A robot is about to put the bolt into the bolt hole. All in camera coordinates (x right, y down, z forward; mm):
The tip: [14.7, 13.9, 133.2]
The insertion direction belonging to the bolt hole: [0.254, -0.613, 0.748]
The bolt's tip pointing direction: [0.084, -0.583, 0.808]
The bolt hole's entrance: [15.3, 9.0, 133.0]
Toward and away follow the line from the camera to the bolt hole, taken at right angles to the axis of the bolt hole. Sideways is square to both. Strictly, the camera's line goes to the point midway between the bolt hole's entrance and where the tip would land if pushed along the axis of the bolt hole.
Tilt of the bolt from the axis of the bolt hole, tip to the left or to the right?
Left
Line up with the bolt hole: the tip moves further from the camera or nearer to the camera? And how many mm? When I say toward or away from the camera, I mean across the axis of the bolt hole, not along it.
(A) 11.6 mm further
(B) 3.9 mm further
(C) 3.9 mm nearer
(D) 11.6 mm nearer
C
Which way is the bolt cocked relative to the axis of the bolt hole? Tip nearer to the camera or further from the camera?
Further
